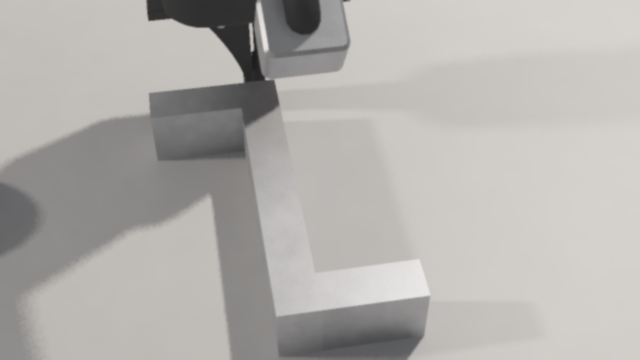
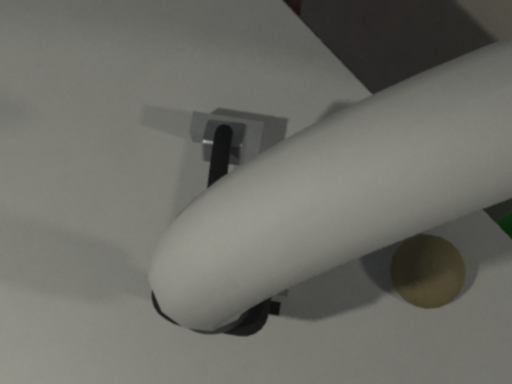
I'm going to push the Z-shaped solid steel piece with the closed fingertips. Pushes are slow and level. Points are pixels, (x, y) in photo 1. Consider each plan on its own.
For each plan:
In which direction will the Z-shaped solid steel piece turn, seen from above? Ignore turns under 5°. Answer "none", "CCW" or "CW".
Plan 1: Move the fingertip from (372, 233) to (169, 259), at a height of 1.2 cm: CW
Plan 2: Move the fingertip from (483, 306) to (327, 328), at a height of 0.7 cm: CW
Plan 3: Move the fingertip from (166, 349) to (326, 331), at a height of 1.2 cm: CCW
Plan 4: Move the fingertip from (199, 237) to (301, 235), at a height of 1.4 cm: CCW
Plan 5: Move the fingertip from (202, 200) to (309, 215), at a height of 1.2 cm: none
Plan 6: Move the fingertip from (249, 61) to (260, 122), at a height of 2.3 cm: none
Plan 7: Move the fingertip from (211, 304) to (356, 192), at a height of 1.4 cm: CCW
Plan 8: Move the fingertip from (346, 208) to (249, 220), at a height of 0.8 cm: none
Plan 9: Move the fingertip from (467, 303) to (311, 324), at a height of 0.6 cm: CW
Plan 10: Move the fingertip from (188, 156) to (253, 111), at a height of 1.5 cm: CW
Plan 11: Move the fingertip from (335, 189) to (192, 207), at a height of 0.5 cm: CCW
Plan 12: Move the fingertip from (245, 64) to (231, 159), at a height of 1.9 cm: CCW
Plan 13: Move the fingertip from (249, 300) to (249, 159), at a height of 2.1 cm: none
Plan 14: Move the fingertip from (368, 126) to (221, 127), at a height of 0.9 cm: CCW
